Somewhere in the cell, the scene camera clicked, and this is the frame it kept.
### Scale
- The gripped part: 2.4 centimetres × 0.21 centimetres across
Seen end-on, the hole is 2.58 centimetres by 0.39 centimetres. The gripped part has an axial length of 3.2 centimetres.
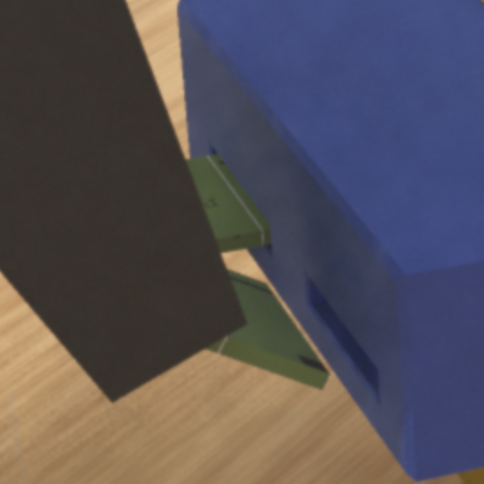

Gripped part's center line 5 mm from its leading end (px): [257, 321]
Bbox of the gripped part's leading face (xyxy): [260, 283, 331, 390]
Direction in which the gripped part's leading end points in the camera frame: [0.78, 0.31, 0.55]
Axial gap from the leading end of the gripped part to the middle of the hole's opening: 5.6 mm
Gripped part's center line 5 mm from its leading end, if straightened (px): [252, 344]
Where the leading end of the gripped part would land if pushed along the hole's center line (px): [341, 326]

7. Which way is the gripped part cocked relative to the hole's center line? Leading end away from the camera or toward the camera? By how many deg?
Away, 16.6°

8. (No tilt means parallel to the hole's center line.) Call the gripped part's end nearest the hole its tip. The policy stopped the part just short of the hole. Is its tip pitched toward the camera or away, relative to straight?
Its tip is pitched away from the camera.

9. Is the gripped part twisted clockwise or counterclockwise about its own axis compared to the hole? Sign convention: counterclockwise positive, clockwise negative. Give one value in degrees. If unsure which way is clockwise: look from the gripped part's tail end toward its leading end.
0.0

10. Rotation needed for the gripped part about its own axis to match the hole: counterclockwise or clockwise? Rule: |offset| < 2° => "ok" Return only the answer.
ok

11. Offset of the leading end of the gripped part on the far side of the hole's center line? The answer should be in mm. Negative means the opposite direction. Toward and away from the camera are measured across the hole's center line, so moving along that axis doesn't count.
-1.2

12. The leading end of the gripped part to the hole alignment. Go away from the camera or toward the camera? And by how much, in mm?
Away, 1.2 mm

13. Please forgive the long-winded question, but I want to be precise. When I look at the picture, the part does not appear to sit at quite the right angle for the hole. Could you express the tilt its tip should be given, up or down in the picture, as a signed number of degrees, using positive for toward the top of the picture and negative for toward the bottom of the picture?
+27.9°

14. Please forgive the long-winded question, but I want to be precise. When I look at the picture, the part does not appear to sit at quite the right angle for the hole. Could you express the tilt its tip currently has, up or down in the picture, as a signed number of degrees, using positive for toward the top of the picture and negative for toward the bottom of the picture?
-27.9°
